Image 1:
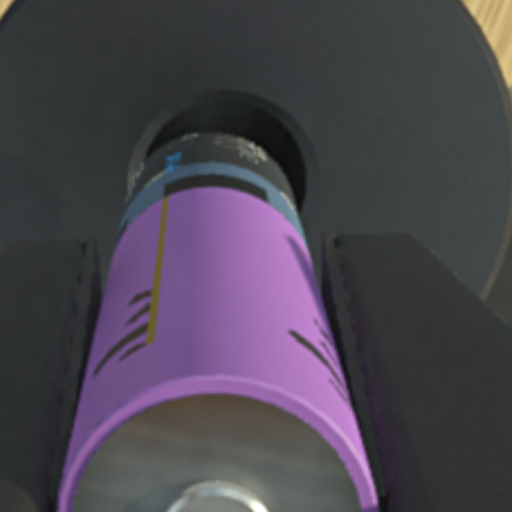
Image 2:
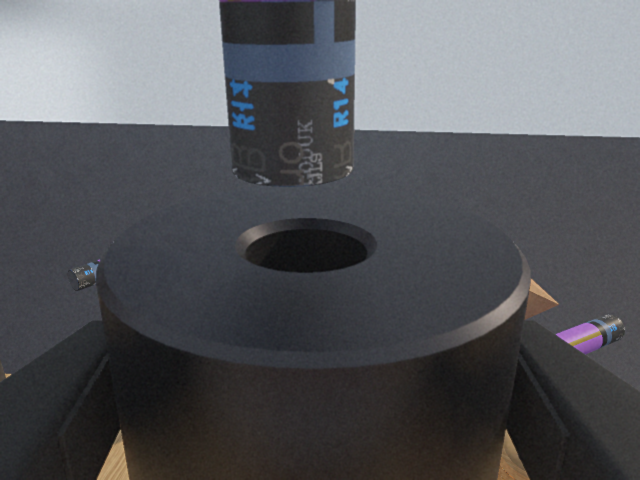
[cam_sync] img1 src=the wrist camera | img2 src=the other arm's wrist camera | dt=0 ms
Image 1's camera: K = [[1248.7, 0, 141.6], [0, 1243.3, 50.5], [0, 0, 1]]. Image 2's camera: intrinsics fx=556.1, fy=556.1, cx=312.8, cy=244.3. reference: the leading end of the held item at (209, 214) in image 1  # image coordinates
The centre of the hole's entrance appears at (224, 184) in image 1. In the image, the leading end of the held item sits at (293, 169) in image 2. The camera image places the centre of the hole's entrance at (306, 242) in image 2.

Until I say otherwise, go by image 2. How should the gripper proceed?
Shift the held item 2 mm to the right and 1 mm further from the camera. Then push it straight in.
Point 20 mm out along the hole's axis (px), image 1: (231, 231)
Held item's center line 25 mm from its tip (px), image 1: (211, 292)
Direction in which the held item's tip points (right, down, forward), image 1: [0.05, -0.15, 0.99]
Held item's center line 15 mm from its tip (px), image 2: (289, 65)
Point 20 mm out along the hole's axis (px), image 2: (305, 116)
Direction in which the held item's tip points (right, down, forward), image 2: [0.02, 0.91, 0.40]
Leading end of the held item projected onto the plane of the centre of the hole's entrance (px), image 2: (294, 244)
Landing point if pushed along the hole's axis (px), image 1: (206, 187)
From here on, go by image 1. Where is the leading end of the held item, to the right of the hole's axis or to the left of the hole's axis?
Left
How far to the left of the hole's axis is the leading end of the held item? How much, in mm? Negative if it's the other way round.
+2
